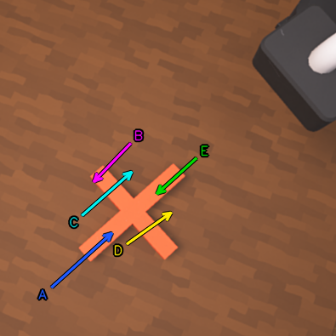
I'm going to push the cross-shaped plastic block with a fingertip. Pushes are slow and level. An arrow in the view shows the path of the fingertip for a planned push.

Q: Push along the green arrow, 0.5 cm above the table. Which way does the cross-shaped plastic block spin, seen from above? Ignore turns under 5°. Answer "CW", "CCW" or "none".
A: none
